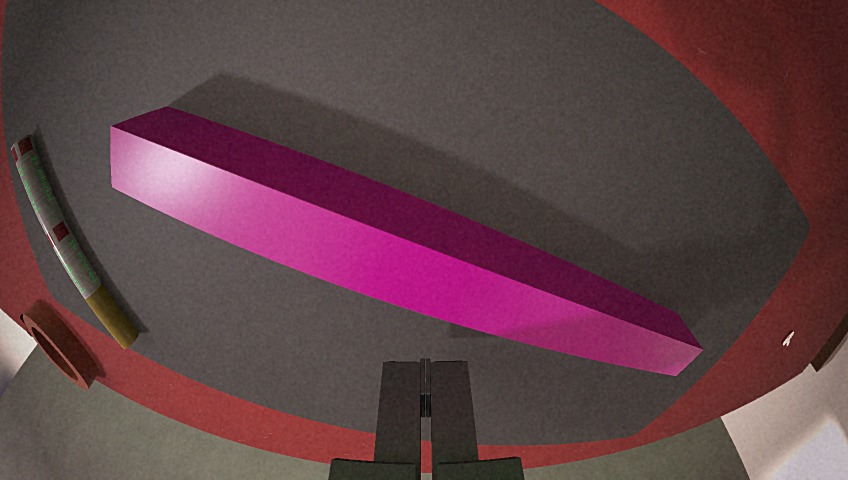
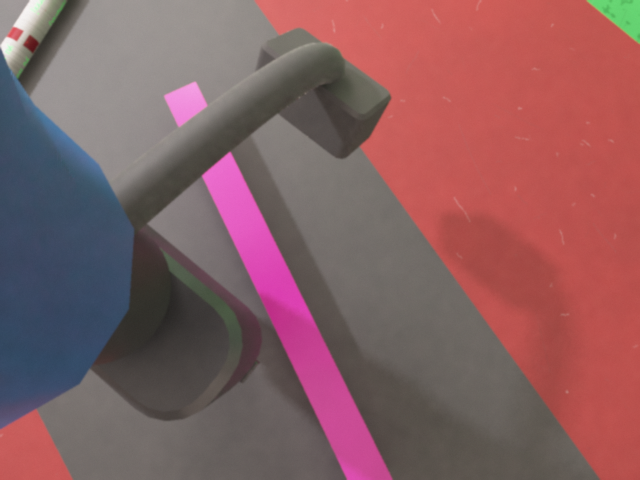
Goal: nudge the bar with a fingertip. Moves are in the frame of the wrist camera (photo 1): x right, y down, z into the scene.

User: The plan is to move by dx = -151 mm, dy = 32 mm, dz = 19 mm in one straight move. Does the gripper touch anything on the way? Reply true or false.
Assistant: false

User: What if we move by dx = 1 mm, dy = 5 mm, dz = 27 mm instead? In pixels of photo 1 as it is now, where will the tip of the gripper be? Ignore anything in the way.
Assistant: [426, 358]

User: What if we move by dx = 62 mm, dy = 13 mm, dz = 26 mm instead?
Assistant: [555, 368]
